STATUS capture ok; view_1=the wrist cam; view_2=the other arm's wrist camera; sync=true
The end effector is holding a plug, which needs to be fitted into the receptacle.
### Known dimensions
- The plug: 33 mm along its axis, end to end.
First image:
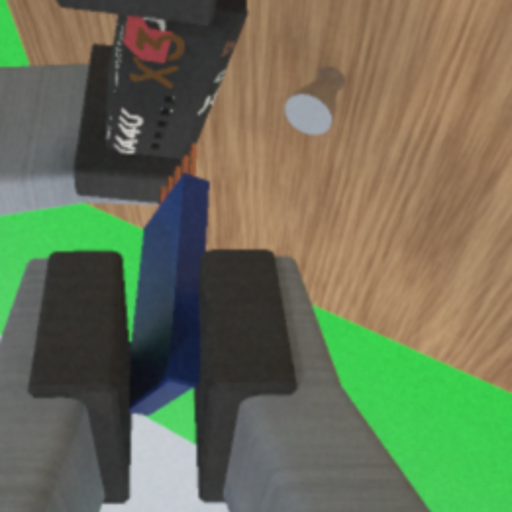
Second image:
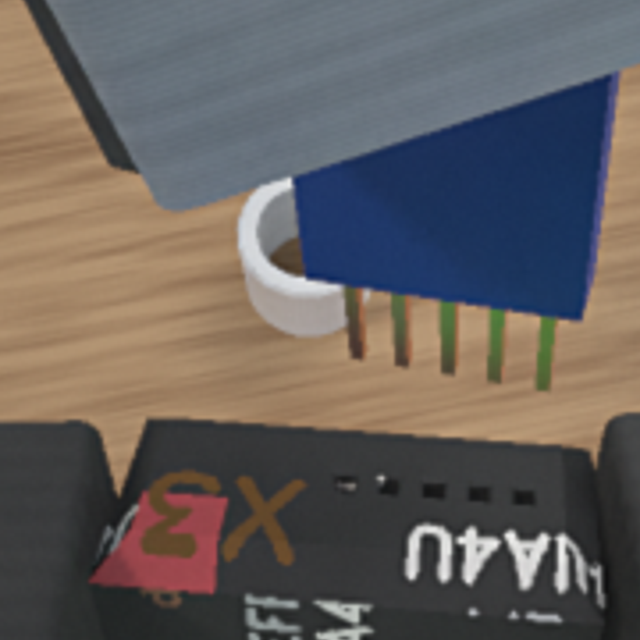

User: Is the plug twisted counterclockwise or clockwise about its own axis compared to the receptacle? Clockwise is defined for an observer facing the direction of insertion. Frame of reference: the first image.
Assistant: clockwise
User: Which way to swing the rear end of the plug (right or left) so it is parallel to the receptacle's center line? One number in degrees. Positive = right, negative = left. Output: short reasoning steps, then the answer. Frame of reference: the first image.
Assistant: Tip at (177, 168)
30 mm back along its center line: (160, 373)
If it were straight, that would be at (182, 380)
The difference has a component of 21.8 px left
At about 8.56 px/mm, that's 21.8 / 8.56 = 2.5 mm
Its rear end leans asin(2.5 / 30) = 5° that way, so its tip points right
Answer: 5
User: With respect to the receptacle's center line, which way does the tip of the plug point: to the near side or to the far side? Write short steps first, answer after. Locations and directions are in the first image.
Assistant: If it were straight, the plug would be seen about 55° from end-on
It's seen about 50° from end-on
Its rear end leans 55 - 50 = 5° to the near side, so its tip points to the far side
Answer: far side
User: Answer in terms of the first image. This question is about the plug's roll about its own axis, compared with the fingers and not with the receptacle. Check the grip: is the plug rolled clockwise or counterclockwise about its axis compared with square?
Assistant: clockwise
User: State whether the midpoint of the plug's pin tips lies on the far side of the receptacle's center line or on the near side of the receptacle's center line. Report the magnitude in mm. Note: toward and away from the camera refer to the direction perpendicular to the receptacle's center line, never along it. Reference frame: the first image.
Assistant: far side, 0.8 mm
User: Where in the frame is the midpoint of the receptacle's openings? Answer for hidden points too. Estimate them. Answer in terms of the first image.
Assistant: (162, 124)
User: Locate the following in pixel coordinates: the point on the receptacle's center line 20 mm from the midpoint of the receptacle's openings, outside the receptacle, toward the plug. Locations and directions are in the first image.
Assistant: (163, 251)
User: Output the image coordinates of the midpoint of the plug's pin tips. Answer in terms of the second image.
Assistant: (449, 370)
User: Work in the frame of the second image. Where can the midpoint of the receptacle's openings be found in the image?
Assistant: (433, 489)
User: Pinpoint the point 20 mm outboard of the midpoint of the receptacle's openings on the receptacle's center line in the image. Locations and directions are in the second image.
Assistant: (457, 164)
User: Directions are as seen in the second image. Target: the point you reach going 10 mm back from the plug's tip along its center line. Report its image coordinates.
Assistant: (448, 214)
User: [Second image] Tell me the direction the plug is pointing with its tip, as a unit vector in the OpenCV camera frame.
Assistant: [0.06, 0.62, 0.78]
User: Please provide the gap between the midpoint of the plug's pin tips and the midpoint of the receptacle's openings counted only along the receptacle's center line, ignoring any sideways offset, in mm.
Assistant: 6.8 mm
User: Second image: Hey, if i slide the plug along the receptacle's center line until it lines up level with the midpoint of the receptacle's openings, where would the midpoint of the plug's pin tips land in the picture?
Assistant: (442, 462)
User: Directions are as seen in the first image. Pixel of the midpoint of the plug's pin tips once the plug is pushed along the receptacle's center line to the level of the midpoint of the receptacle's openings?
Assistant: (176, 128)
